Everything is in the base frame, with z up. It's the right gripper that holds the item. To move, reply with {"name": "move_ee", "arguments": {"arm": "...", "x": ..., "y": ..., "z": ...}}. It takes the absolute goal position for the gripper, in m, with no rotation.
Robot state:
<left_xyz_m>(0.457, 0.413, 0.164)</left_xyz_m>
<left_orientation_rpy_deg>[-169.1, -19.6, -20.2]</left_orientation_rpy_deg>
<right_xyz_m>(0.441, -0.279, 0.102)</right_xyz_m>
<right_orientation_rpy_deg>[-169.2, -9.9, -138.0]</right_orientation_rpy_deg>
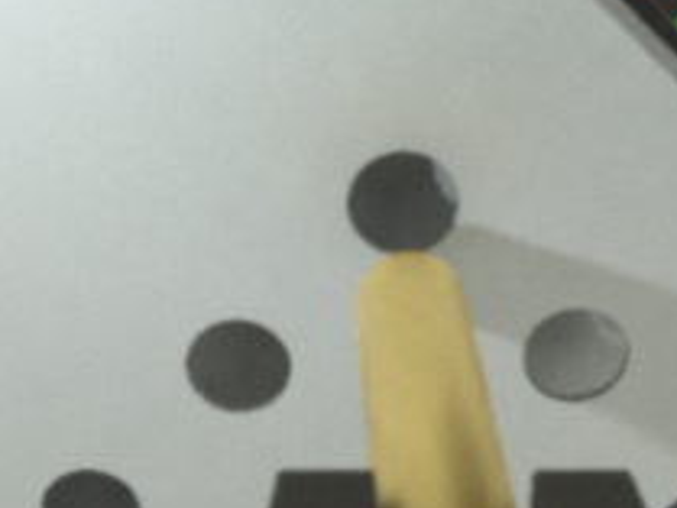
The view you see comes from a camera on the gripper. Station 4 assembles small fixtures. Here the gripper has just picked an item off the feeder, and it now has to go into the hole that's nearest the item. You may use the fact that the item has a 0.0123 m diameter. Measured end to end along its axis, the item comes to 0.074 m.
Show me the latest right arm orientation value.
[-169.2, -9.9, -138.0]

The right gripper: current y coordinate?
-0.279

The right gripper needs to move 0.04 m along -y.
{"name": "move_ee", "arguments": {"arm": "right", "x": 0.441, "y": -0.319, "z": 0.102}}
